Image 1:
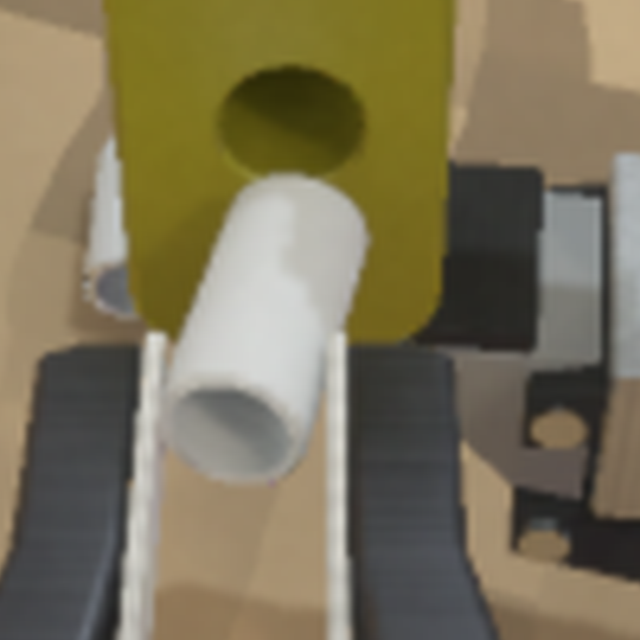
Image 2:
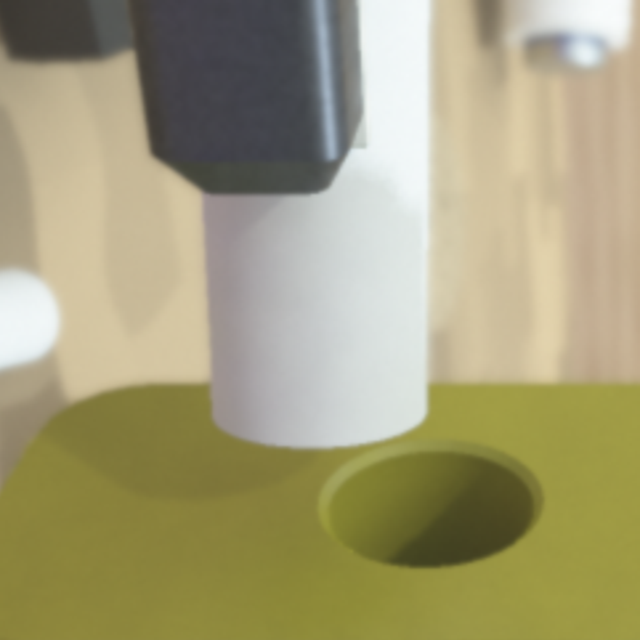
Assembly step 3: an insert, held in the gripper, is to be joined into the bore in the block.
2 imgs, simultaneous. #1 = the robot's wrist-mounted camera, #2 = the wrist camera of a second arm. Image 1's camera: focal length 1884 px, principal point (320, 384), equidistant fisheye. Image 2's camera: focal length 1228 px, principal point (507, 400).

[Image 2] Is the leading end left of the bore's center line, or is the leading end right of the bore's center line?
Left
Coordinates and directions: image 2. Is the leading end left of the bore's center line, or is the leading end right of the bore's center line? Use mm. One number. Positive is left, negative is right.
5.2
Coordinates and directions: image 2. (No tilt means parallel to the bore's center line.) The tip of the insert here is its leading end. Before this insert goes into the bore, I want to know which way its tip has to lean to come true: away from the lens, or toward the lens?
Away from the lens
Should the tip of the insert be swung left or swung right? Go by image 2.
It should be swung right.
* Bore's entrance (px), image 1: (291, 129)
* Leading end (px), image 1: (297, 232)
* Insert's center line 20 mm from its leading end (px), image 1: (232, 423)
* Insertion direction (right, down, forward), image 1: [0.00, -0.71, 0.71]
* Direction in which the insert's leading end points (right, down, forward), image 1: [0.20, -0.67, 0.71]
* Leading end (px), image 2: (320, 410)
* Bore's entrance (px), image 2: (431, 498)
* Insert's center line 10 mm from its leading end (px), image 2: (315, 203)
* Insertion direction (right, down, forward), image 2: [0.00, 0.87, 0.50]
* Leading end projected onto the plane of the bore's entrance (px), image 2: (328, 504)
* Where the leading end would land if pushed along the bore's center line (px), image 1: (298, 184)
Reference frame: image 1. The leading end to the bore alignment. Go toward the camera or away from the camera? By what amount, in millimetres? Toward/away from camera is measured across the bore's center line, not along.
Toward, 5.1 mm
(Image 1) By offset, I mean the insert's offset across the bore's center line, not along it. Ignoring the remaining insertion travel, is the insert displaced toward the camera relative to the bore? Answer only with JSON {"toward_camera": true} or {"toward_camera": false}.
{"toward_camera": false}
